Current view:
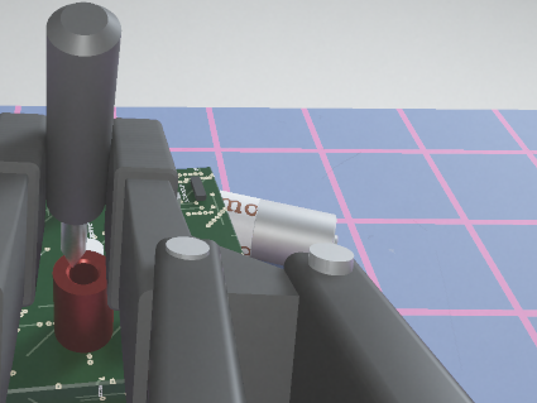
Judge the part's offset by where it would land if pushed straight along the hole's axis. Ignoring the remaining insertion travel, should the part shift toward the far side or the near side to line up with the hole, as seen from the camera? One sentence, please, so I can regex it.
It should shift toward the far side.

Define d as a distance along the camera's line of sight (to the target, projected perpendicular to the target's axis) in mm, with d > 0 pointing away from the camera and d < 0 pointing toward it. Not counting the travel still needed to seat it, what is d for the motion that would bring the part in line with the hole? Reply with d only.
3.1

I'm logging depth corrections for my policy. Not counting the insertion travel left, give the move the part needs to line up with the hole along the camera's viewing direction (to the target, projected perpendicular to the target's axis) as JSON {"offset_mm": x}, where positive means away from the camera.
{"offset_mm": 3.1}

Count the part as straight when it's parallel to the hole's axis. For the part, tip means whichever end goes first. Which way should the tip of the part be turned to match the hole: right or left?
Right

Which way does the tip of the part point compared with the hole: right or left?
Left

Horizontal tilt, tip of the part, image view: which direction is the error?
Left

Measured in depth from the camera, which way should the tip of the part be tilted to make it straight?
Toward the camera

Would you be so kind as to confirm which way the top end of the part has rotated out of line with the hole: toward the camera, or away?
Toward

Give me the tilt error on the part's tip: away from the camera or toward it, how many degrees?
Away from the camera, 17°

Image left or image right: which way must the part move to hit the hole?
Image right

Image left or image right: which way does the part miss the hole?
Image left

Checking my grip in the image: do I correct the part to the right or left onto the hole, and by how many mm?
Right, 2.2 mm
